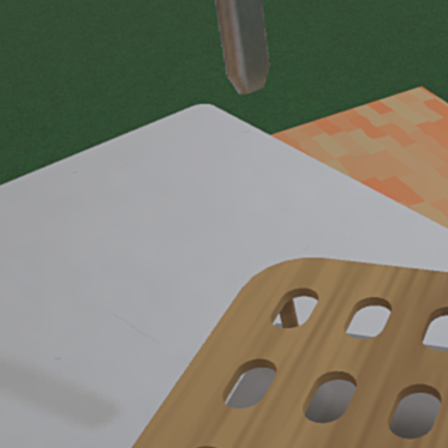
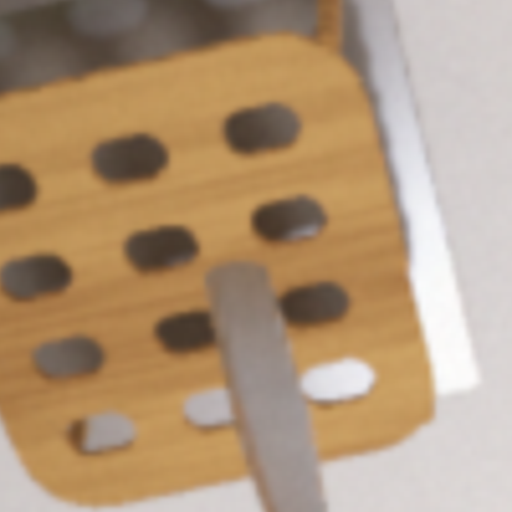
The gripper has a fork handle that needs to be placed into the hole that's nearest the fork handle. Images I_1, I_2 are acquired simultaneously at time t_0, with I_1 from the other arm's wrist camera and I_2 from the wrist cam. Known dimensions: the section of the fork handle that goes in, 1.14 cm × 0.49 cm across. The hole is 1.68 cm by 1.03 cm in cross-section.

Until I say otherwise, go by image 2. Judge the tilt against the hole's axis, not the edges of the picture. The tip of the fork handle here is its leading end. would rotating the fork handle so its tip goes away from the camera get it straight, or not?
no
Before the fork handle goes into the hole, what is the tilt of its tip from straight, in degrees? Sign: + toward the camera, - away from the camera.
-5°
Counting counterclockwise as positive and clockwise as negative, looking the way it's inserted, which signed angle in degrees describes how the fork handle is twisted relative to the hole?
-11°
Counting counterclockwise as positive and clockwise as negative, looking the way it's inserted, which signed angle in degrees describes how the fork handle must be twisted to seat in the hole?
11°
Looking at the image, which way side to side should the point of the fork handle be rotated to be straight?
Right
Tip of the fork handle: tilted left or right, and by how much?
Left by 8°
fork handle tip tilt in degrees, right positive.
-8
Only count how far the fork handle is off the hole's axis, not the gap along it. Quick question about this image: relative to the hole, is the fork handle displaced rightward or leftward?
It's displaced leftward.
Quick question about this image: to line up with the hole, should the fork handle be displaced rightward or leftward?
It should be displaced rightward.
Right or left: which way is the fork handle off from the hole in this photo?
It's off to the left.
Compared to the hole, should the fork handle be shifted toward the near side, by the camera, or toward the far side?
Toward the near side, 2.7 mm.
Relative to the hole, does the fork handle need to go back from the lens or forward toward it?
Forward toward the lens, 2.7 mm.
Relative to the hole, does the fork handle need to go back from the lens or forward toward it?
Forward toward the lens, 2.7 mm.
